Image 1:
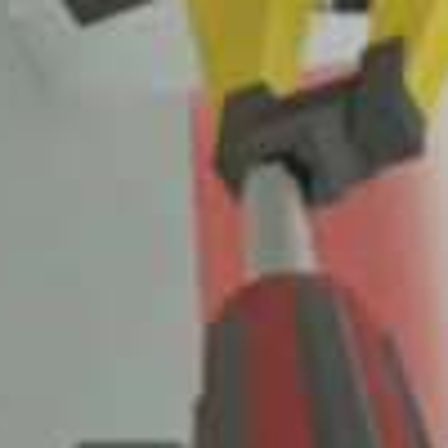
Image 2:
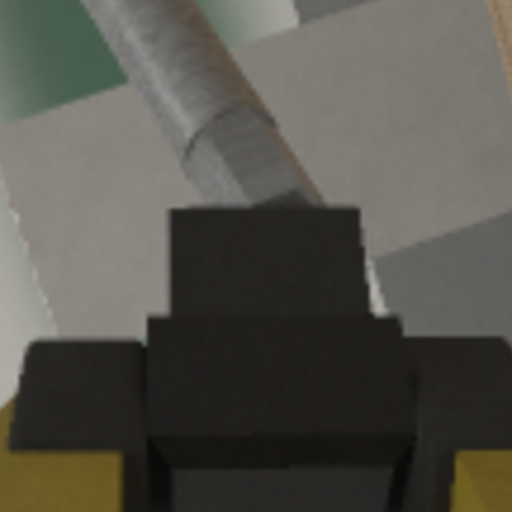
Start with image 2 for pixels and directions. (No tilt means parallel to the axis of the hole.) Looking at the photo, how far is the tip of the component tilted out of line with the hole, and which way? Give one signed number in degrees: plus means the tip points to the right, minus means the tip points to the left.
21.3°

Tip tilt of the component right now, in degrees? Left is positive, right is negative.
-21.3°

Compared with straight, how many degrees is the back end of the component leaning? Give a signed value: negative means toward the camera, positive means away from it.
-4.4°

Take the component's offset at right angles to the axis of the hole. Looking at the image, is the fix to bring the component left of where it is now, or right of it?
The fix is to bring it left.

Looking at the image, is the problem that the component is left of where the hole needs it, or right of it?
It's right of it.

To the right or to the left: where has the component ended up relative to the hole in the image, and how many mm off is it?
To the right, 2 mm
